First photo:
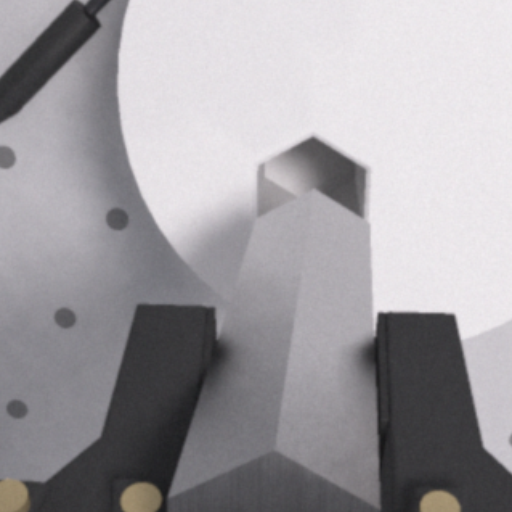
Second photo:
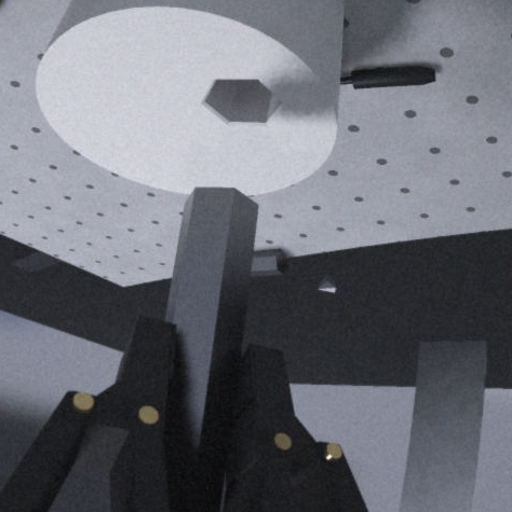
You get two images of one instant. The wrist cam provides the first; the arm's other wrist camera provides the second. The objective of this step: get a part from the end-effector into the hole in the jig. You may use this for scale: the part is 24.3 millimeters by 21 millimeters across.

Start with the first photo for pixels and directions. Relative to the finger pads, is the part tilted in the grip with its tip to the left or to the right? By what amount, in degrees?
3 degrees right
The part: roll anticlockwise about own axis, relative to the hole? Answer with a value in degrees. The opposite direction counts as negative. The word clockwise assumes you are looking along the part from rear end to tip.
0
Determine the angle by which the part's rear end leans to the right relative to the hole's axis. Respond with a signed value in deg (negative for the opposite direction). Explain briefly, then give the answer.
Tip at x=312, y=252
50 mm back along its center line: x=297, y=361
If it were straight, that would be at x=313, y=362
The difference has a component of 15.4 px to the left
At about 7.0 px/mm, that's 15.4 / 7.0 = 2.2 mm
Its rear end leans asin(2.2 / 50) = 3° that way, so its tip points to the right
Answer: -3
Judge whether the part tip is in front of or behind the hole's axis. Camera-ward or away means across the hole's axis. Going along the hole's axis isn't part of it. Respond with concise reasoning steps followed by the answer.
The first photo: tip at x=312, y=252, hole at x=310, y=199
The second photo: tip at x=221, y=203, hole at x=242, y=103
Let g be the gap along the axis, d the offset away from the first photo's camera, and s the offset to the right in the first photo
s ≈ 0.1 mm
In the first photo it looks 9.7 mm out along the axis: 0.26 g + 0.97 d = 9.7
In the second photo it looks 32.8 mm out along the axis: 0.77 g - 0.62 d - 0.13 s = 32.8
Solving: g = 41.7 mm, d = -1.2 mm
Answer: in front
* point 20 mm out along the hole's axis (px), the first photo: x=311, y=225
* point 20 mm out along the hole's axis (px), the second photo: x=233, y=147
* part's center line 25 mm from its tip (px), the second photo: x=210, y=276
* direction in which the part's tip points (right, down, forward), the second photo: [0.13, -0.98, 0.17]
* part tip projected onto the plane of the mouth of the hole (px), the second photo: x=240, y=105
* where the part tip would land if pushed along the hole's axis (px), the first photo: x=311, y=194
